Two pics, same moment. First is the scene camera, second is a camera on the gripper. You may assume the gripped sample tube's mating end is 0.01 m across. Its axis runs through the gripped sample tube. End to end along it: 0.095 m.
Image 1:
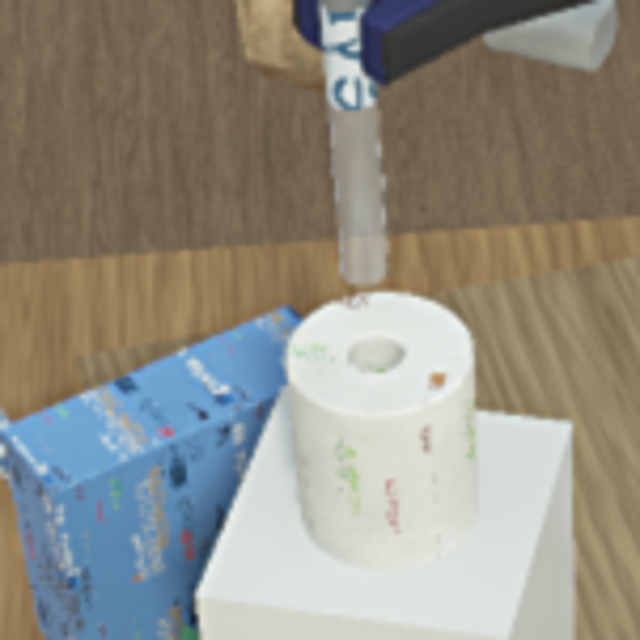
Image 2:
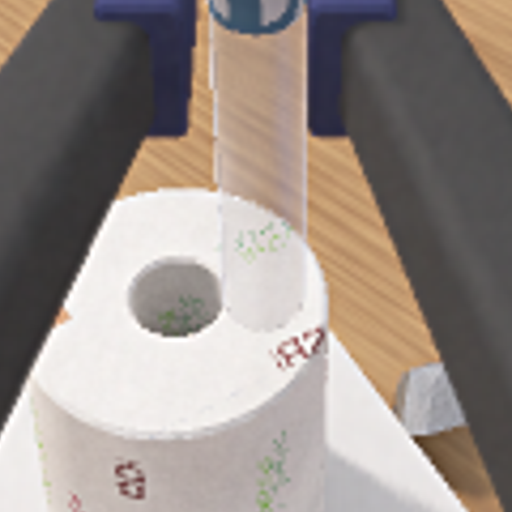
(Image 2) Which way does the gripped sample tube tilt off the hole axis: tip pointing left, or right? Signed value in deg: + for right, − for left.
0.0
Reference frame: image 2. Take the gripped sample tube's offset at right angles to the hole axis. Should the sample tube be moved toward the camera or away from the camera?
away from the camera
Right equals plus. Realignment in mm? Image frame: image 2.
-10.6 mm
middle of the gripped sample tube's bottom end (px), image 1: (365, 273)
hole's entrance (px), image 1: (375, 352)
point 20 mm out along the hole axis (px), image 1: (370, 280)
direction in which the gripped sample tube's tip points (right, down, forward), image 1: [-0.04, 0.75, 0.66]
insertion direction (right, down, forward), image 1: [-0.04, 0.75, 0.66]
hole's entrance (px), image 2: (177, 295)
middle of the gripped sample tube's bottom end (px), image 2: (263, 300)
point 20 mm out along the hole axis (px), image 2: (170, 188)
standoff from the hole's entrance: 10.1 mm
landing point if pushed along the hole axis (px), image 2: (264, 353)
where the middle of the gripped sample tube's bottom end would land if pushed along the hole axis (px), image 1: (368, 308)
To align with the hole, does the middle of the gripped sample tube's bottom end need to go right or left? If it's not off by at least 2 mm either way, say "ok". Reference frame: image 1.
ok
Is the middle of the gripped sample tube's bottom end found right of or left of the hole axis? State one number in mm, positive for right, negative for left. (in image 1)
-0.8
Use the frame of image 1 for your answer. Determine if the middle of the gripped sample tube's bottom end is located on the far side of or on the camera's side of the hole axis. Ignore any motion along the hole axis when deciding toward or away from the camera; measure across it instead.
far side
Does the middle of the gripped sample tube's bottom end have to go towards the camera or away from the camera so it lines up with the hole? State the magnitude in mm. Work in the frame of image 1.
14.4 mm towards
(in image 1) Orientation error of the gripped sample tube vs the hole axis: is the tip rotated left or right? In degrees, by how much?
0.0°
